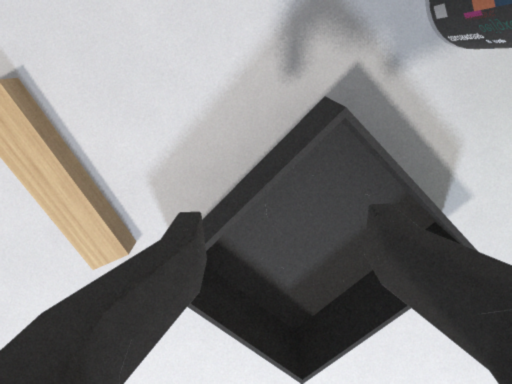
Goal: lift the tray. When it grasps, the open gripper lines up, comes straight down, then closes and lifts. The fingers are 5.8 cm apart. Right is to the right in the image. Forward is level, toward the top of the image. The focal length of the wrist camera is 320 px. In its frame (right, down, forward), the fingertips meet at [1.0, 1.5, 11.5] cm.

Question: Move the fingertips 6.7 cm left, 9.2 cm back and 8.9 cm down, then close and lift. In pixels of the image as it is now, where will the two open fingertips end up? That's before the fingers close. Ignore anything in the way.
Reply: [135, 283] and [216, 280]

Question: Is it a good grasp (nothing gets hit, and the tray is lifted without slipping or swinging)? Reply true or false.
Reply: true

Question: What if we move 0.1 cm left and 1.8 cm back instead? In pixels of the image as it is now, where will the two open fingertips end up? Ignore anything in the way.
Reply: [205, 278] and [357, 271]

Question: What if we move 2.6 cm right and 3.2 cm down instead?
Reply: [270, 199] and [398, 194]

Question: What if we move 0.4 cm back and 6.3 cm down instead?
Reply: [219, 183] and [326, 179]

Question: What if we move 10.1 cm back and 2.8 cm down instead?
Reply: [222, 367] and [325, 363]

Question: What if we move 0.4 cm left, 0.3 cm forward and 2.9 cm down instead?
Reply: [203, 196] and [336, 190]

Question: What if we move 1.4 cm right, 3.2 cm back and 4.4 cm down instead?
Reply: [245, 246] and [355, 242]

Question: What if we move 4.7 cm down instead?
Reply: [216, 187] and [334, 183]

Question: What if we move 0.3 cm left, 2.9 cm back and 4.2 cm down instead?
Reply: [211, 244] and [324, 240]
